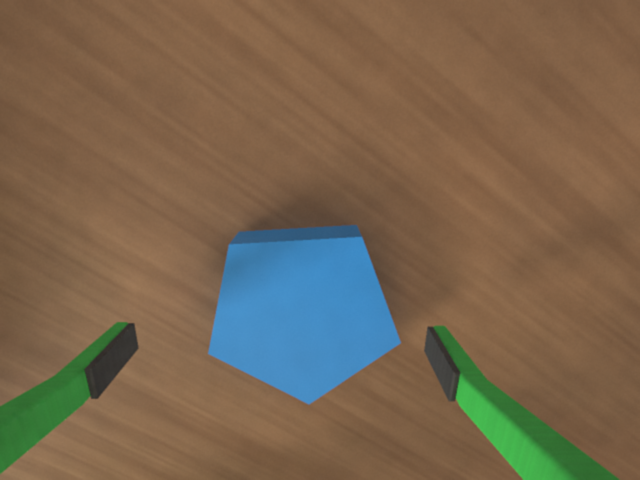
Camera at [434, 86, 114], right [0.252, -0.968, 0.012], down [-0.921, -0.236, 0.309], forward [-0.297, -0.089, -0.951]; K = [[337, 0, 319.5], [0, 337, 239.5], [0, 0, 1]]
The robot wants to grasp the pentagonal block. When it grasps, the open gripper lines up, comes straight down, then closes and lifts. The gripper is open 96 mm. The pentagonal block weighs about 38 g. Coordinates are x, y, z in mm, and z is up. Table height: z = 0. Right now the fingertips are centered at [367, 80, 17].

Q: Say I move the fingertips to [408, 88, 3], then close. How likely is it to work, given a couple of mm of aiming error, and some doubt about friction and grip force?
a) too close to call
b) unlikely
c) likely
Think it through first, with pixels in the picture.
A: Open fingertips: [145, 204] and [431, 210]
Their height above the table: 3 mm
Way in: clear.
Between the pads: nothing. They close 1 mm to the side of it.
Answer: b
